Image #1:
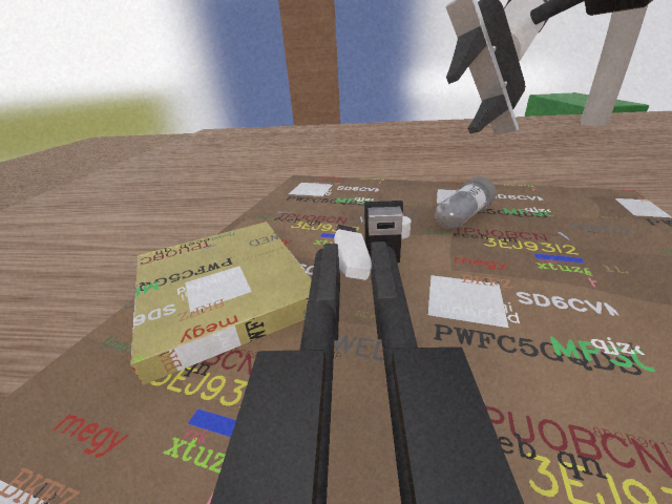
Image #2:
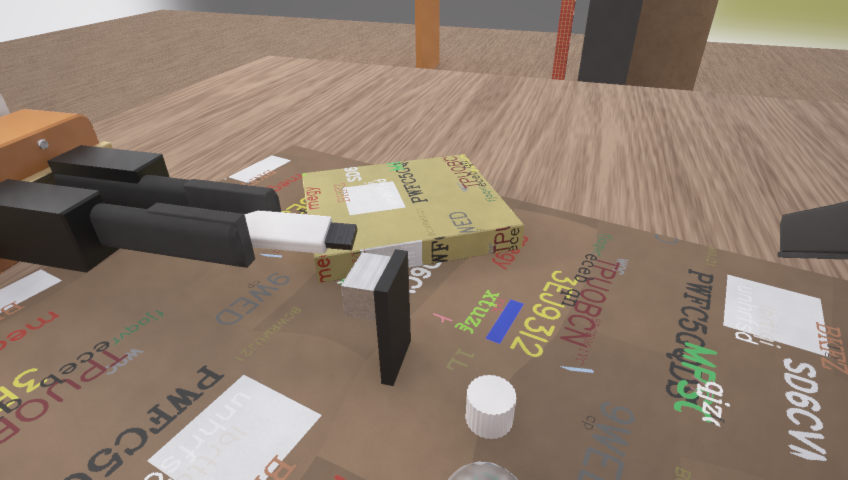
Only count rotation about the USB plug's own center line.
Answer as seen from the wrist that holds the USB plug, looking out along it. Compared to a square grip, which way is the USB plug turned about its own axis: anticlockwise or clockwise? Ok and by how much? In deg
clockwise, 18 degrees
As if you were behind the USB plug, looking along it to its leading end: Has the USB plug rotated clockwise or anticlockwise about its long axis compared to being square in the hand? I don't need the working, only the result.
clockwise
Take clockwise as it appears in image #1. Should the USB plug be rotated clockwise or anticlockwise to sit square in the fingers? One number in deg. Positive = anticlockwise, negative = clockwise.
18
